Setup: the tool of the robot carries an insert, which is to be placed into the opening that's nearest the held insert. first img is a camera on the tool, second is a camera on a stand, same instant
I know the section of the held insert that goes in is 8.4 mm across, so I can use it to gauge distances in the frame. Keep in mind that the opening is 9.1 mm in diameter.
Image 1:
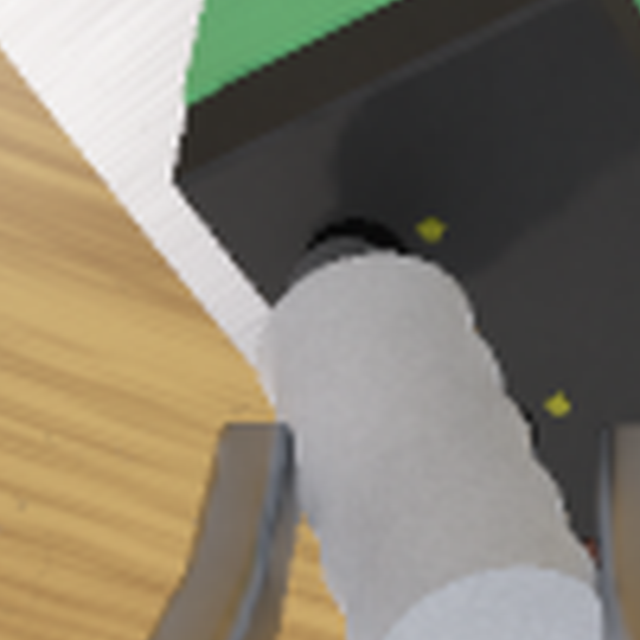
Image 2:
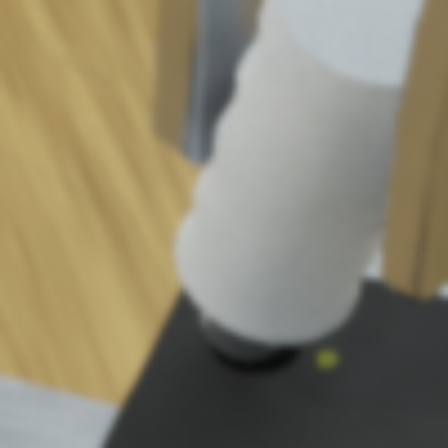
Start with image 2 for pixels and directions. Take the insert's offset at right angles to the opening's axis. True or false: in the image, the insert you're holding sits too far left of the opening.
True
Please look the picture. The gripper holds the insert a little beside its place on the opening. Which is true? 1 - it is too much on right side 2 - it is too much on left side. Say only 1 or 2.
2
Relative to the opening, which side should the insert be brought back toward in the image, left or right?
Right
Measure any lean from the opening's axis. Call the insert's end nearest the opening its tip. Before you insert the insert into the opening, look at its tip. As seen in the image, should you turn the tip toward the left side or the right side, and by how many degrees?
The right side, 12 degrees
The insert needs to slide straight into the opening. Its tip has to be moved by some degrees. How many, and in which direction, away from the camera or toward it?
10 degrees, toward the camera.
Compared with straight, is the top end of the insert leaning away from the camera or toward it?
Toward
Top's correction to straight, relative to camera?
10° away from the camera.
